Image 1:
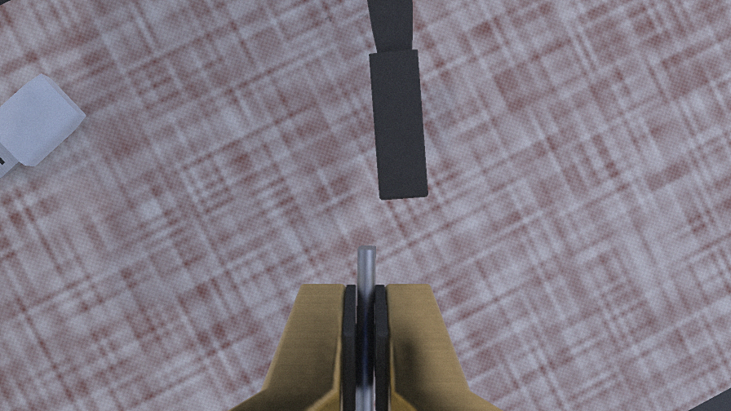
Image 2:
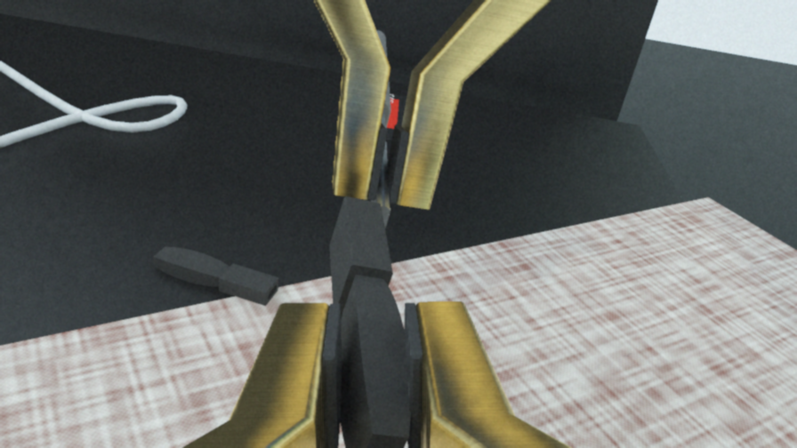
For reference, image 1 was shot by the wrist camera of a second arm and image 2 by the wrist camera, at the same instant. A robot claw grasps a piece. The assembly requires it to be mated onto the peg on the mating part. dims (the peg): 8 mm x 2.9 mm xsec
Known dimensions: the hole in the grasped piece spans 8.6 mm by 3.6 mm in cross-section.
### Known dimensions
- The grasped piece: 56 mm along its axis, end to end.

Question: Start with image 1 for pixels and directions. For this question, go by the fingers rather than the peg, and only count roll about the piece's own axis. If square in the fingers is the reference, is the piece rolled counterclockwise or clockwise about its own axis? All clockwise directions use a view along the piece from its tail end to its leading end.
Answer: clockwise

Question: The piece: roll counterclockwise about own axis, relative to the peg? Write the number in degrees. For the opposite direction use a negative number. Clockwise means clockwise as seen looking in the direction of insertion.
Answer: -3

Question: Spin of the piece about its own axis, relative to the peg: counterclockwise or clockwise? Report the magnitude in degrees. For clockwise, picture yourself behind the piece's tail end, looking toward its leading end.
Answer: clockwise, 3 degrees

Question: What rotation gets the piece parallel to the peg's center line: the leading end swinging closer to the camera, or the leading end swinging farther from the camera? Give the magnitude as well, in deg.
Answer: farther, 1 degree

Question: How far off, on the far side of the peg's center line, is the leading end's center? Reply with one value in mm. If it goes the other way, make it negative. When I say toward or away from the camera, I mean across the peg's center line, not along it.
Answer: -3.1

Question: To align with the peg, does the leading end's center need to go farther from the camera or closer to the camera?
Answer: farther

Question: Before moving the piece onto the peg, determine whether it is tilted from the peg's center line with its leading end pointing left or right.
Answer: right

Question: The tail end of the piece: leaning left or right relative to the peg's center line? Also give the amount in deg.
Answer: left, 5 degrees

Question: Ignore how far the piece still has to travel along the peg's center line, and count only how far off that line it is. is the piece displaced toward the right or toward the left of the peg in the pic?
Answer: toward the right
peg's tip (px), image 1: (367, 247)
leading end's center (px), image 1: (405, 198)
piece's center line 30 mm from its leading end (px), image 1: (391, 15)
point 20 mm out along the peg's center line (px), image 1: (368, 129)
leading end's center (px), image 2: (354, 224)
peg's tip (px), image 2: (380, 221)
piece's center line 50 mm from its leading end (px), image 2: (377, 421)
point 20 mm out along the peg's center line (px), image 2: (382, 275)
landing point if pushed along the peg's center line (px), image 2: (355, 204)
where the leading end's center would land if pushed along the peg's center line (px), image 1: (404, 250)

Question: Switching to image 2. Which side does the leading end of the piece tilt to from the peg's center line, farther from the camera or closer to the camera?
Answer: closer

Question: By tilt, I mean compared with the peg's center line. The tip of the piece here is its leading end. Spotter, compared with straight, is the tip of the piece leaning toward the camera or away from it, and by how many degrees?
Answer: Toward the camera, 2°
